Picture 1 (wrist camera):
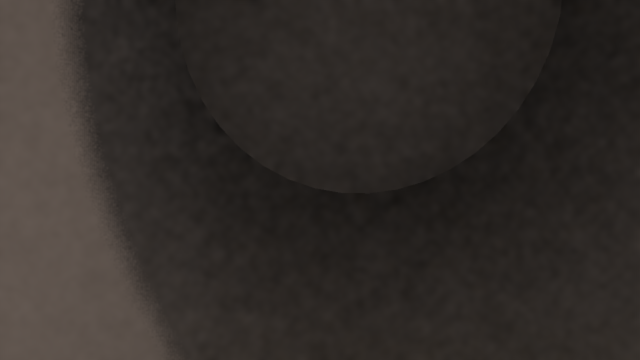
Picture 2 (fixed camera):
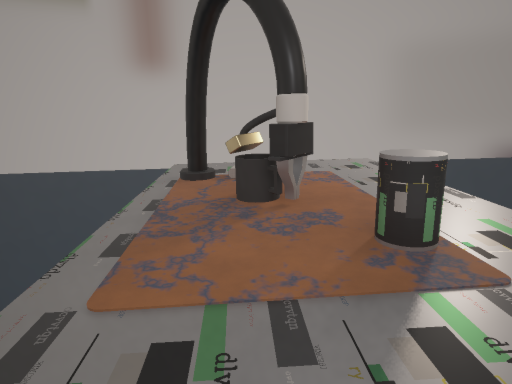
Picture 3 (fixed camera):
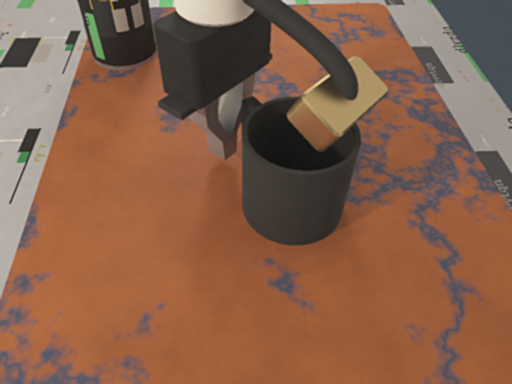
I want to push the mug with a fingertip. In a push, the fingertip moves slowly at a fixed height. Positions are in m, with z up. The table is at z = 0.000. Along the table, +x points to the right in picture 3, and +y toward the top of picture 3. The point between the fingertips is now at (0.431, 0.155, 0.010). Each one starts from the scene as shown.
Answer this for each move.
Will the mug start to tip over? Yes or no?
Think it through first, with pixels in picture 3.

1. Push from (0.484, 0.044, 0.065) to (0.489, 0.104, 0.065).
Center of mass: (291, 173)
Path: (293, 207) to (295, 145)
The push is 0.065 m up, and the edge of the base is 0.037 m past the center of mass.
Tipping takes table friction over about 0.6, and most tables have less.
Answer: No

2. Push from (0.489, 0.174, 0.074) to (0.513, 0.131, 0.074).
Center of mass: (291, 173)
Path: (290, 80) to (325, 113)
The push is 0.074 m up, and the edge of the base is 0.047 m past the center of mass.
Tipping takes table friction over about 0.6, and most tables have less.
Answer: No

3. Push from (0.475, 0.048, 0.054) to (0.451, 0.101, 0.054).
Center of mass: (291, 173)
Path: (277, 213) to (243, 158)
The push is 0.054 m up, and the edge of the base is 0.037 m past the center of mass.
Tipping takes table friction over about 0.7, and most tables have less.
Answer: No

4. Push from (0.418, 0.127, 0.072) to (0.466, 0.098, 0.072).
Center of mass: (291, 173)
Path: (199, 117) to (264, 143)
The push is 0.072 m up, and the edge of the base is 0.047 m past the center of mass.
Tipping takes table friction over about 0.7, and most tables have less.
Answer: No
